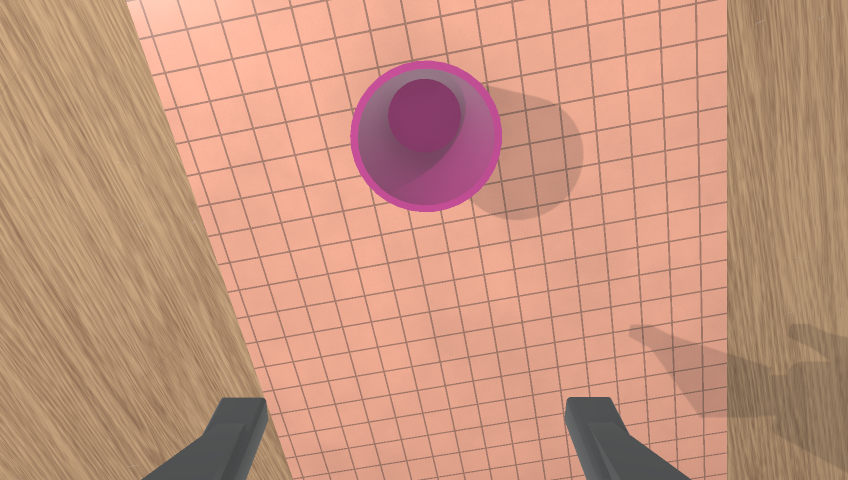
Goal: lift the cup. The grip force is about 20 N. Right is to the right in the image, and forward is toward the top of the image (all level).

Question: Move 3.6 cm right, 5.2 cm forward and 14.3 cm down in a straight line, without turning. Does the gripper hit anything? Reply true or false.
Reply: false
